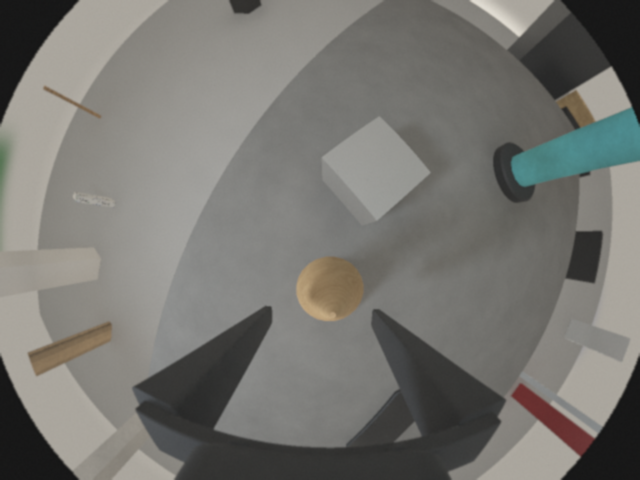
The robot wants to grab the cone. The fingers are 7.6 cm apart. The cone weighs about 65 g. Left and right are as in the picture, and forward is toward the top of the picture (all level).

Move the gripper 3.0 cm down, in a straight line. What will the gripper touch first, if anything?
Nothing

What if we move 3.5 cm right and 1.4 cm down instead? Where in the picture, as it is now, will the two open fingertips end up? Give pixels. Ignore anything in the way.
(318, 310) and (407, 309)

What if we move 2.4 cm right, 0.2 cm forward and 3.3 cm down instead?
(306, 301) and (389, 301)

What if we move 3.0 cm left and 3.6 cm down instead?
(250, 299) and (330, 304)

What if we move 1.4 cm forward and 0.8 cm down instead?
(273, 294) and (370, 297)

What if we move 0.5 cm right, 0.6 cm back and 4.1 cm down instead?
(287, 306) and (366, 308)

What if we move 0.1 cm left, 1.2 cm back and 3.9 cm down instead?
(281, 312) and (361, 314)

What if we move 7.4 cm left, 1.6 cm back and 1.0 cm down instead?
(200, 318) and (279, 330)

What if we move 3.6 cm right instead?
(319, 316) and (414, 314)
